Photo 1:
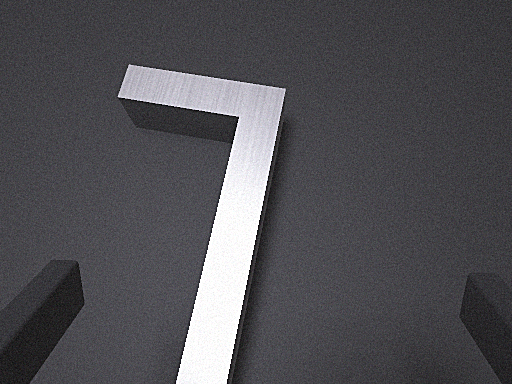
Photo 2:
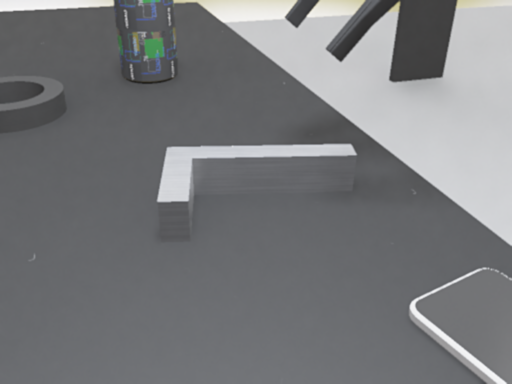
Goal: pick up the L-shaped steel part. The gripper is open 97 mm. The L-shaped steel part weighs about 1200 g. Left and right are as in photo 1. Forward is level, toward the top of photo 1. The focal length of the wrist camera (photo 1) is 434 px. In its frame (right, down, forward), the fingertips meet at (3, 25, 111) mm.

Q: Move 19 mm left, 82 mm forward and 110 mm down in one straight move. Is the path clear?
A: Yes

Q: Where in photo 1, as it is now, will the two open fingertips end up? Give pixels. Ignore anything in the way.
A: (147, 161) and (320, 165)

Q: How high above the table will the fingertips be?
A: 9 mm

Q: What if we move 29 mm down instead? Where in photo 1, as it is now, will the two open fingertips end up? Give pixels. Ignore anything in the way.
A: (118, 295) and (423, 305)

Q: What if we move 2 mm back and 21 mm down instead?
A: (109, 299) and (433, 310)
